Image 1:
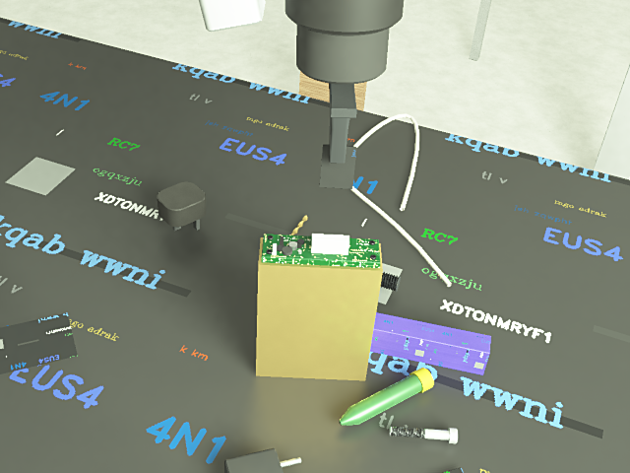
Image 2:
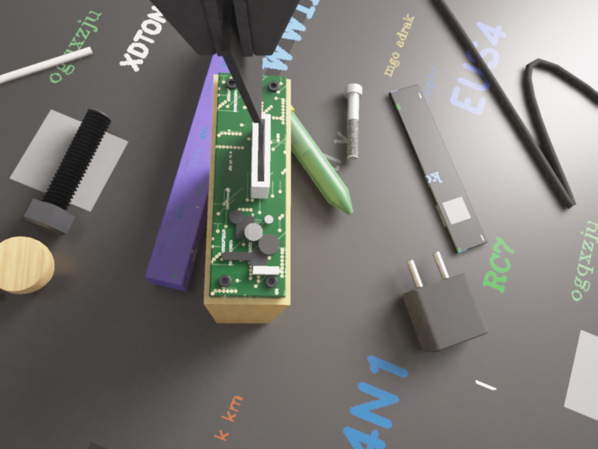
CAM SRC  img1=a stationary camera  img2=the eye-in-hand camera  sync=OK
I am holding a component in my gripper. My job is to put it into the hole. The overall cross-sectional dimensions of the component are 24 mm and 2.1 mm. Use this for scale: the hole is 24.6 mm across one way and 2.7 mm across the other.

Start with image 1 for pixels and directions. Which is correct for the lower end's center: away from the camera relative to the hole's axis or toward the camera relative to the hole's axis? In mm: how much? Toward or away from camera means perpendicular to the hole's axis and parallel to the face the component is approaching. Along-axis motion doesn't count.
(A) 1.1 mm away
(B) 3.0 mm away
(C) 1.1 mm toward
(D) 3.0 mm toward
B
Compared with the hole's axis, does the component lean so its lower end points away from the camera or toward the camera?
toward
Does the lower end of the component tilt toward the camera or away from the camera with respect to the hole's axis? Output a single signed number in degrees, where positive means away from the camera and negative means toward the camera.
-14.3
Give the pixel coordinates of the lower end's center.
(336, 187)
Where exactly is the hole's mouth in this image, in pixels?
(330, 237)
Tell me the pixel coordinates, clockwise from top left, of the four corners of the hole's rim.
(314, 235), (347, 237), (347, 239), (314, 237)
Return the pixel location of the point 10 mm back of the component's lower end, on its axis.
(337, 174)
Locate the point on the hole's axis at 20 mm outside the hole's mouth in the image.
(332, 216)
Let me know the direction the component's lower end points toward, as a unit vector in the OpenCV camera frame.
[-0.07, 0.90, 0.44]
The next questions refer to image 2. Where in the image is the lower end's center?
(258, 83)
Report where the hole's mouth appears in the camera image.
(261, 149)
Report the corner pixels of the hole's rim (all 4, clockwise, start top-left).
(258, 118), (265, 118), (264, 181), (257, 181)
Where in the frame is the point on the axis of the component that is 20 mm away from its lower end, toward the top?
(241, 37)
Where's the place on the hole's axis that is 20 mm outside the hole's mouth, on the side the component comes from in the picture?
(264, 124)
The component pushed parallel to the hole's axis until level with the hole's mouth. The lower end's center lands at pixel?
(253, 148)
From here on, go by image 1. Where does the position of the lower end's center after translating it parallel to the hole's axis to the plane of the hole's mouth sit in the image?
(331, 234)
